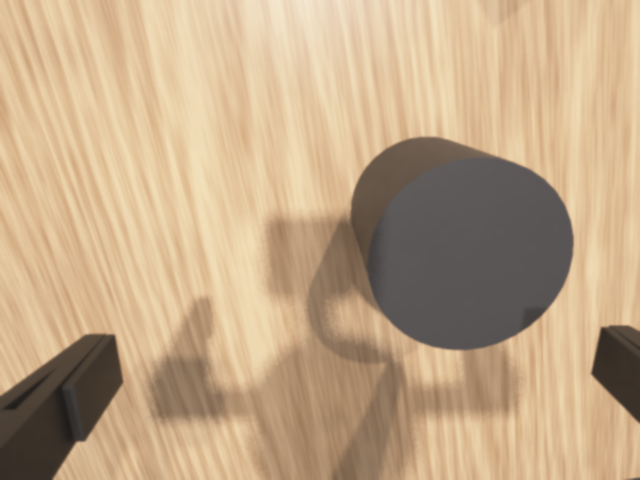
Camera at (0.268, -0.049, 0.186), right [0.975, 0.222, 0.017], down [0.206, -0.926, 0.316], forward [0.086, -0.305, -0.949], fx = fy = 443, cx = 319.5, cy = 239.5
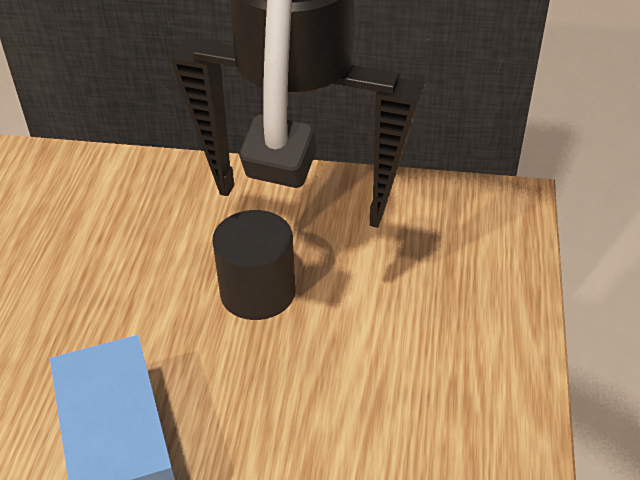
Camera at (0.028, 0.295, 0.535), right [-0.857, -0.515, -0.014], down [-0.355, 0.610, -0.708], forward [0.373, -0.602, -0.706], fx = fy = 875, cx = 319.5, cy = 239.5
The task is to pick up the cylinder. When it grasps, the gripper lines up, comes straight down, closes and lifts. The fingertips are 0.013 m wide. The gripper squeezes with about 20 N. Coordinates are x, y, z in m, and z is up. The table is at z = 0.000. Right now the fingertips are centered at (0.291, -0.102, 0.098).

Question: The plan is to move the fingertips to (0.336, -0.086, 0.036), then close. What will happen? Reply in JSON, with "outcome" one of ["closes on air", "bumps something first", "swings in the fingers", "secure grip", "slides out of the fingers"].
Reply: {"outcome": "secure grip"}

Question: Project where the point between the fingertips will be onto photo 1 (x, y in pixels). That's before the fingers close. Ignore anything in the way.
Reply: (474, 243)

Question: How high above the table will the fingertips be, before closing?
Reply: 0.036 m
